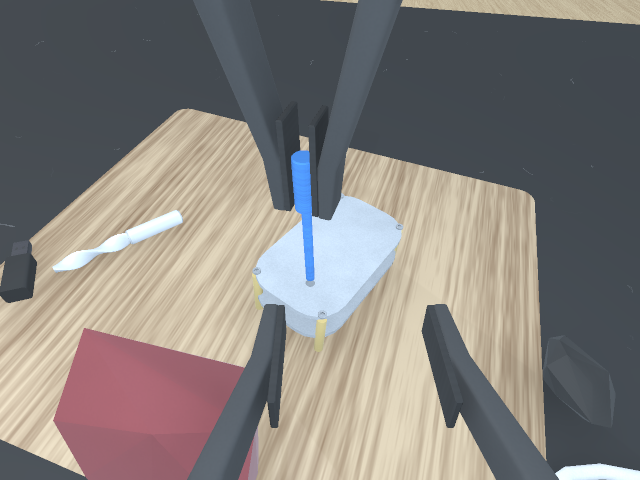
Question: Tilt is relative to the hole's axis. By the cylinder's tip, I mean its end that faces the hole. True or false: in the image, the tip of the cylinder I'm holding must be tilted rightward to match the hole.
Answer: False

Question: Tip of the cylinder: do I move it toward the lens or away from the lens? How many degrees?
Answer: Away from the lens, 2°

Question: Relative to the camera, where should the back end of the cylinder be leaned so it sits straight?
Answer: Toward the camera

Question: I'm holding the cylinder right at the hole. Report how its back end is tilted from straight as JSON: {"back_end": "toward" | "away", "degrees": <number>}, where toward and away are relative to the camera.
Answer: {"back_end": "away", "degrees": 2}
